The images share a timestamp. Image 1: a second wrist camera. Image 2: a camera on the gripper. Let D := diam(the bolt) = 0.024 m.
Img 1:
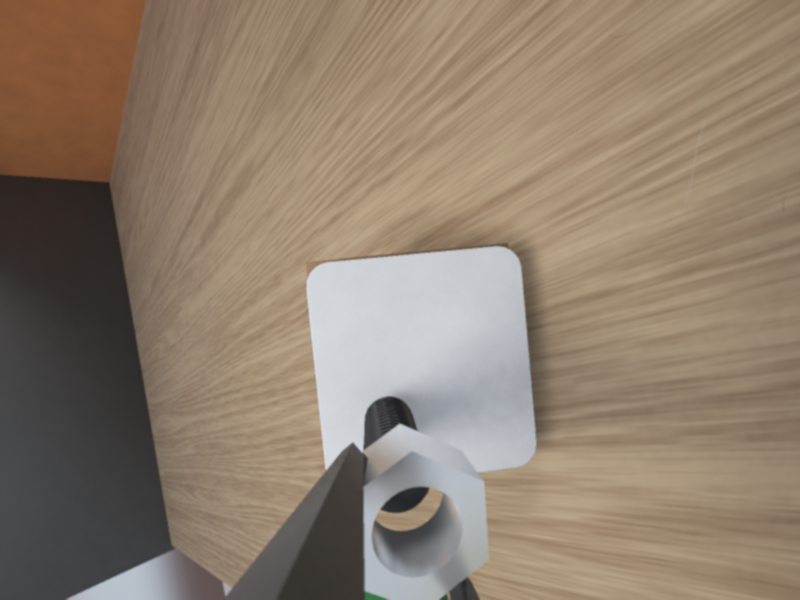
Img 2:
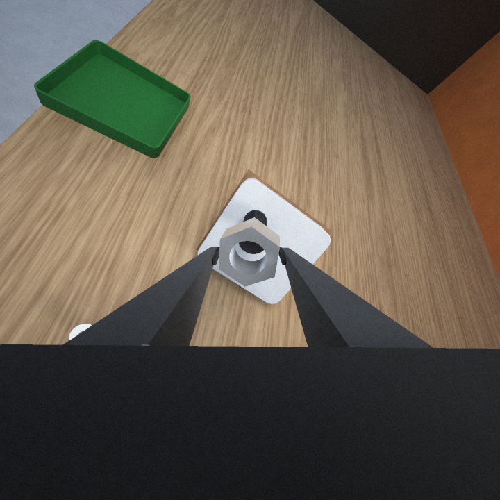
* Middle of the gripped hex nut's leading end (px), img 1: (404, 492)
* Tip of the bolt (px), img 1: (396, 480)
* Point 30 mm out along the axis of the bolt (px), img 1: (403, 536)
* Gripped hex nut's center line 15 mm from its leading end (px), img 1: (413, 520)
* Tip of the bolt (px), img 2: (253, 240)
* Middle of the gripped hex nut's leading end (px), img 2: (251, 246)
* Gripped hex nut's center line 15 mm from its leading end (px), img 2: (248, 255)
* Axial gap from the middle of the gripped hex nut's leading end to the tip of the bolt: 8.0 mm
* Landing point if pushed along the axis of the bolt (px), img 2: (251, 242)
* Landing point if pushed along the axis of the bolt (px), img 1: (402, 480)

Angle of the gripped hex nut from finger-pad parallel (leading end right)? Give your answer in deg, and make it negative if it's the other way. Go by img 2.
6

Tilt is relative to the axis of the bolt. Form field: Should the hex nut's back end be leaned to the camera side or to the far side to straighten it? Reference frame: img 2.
The back end should be leaned 4° to the camera side.

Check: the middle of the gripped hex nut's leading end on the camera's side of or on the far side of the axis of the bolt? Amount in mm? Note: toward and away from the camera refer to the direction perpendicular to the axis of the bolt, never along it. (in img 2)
Far side, 1.8 mm

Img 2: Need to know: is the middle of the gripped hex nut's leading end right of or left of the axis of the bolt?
Left

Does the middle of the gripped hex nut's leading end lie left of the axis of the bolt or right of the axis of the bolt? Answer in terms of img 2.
Left

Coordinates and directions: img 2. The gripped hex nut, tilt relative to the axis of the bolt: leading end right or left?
Right

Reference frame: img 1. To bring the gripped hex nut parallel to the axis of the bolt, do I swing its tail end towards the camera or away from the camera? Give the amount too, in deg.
Towards, 1 deg
